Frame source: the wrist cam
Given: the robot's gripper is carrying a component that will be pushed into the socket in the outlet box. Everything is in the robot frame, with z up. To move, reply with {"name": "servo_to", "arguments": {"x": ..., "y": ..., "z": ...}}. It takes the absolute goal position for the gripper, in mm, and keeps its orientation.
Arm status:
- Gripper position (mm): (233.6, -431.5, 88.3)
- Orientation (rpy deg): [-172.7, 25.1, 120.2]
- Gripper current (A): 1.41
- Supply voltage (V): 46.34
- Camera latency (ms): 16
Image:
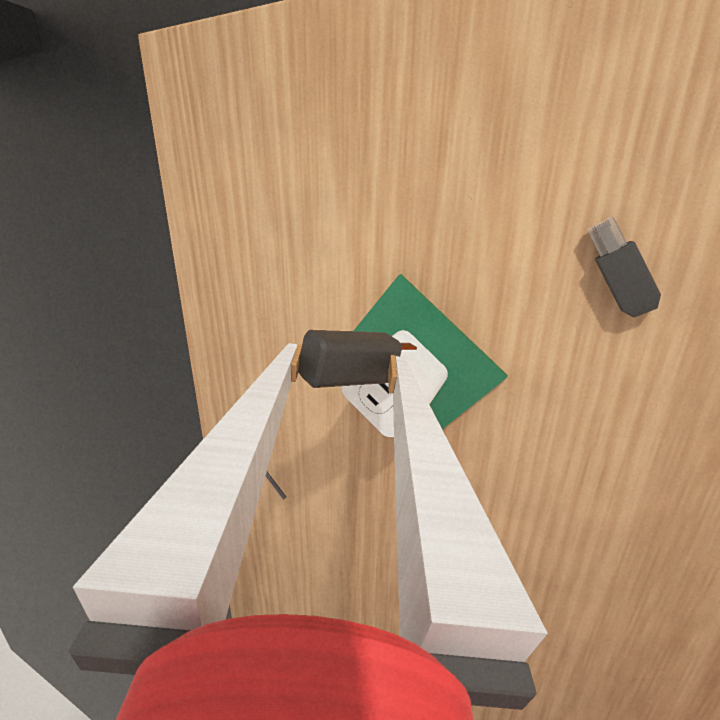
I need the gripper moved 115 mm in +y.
{"name": "servo_to", "arguments": {"x": 233.6, "y": -316.5, "z": 88.3}}
